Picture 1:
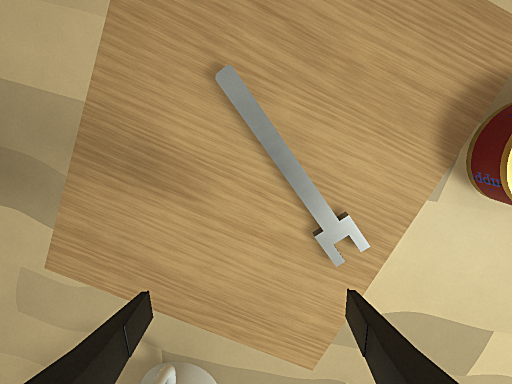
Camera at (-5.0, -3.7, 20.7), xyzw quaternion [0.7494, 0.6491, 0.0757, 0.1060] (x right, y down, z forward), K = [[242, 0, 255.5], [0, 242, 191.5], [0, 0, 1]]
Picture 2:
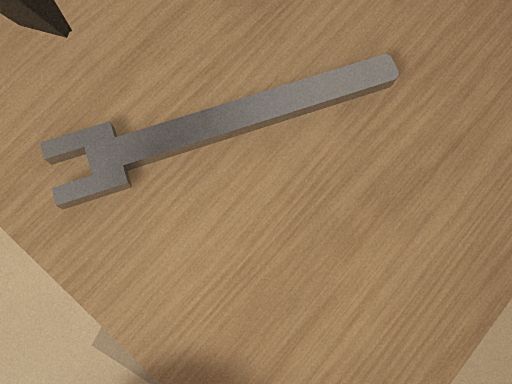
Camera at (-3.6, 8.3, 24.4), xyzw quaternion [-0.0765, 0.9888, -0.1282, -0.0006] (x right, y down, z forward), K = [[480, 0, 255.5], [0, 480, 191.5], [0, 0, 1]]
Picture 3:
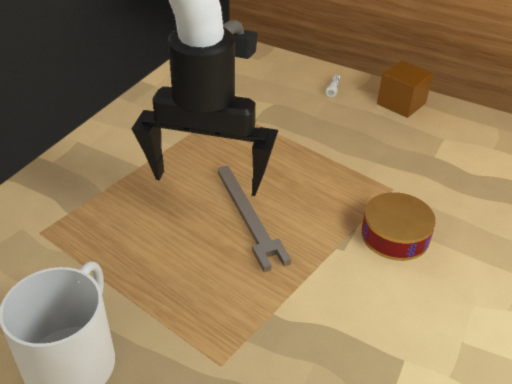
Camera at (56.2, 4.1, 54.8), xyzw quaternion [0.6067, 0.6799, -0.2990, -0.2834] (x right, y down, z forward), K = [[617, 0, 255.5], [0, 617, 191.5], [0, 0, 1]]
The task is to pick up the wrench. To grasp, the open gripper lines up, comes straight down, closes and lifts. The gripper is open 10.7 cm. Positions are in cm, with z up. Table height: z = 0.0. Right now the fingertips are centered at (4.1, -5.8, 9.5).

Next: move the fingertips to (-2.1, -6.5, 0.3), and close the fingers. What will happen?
A finger hits the wrench on the way in.

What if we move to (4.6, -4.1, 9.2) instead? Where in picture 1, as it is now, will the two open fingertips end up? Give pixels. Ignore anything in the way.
(183, 305) and (375, 303)

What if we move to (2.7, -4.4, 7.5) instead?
(180, 259) and (357, 257)

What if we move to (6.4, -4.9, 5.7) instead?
(193, 292) and (341, 291)

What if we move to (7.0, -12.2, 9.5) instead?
(60, 355) and (238, 355)
